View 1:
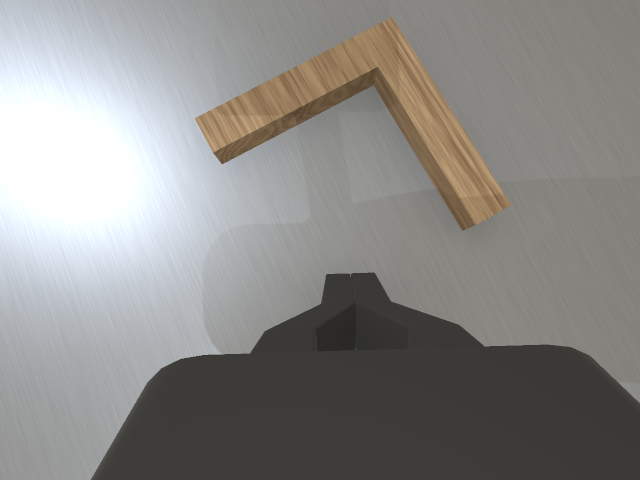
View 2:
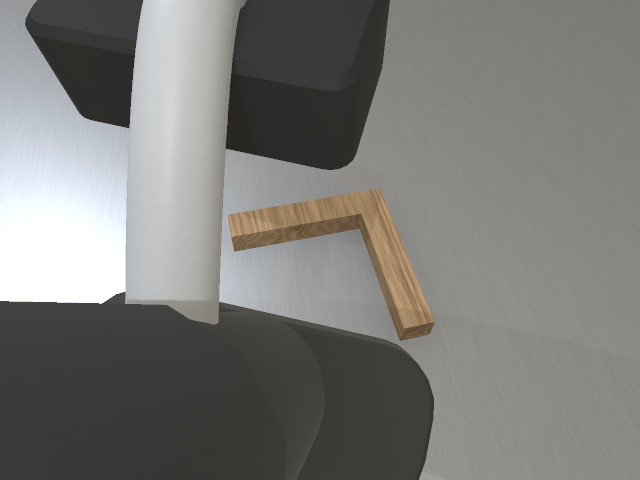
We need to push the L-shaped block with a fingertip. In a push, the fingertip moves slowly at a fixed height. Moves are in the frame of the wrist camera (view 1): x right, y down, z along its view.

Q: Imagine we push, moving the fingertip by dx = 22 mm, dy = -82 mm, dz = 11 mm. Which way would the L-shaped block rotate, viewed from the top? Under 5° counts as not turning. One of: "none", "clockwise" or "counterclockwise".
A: counterclockwise
